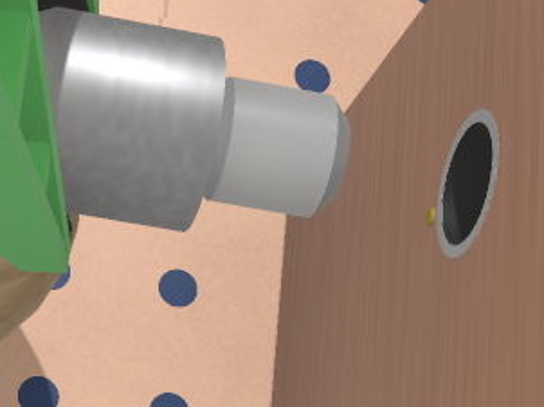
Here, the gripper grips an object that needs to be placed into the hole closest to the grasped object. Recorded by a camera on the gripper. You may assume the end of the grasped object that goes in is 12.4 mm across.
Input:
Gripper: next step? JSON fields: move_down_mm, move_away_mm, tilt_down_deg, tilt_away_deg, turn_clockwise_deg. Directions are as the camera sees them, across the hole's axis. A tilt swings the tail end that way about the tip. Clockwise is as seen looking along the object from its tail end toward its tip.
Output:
{"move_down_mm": 0.0, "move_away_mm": 0.1, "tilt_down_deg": 0, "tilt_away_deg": 0, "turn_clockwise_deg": 0}
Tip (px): (335, 159)
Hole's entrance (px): (466, 184)
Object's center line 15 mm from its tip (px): (190, 133)
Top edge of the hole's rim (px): (480, 121)
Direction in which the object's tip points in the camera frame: [0.98, 0.15, 0.14]
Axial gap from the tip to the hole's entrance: 1.39 cm
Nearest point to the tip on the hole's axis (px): (335, 160)
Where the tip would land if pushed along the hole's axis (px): (466, 183)
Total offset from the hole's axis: 0.01 cm
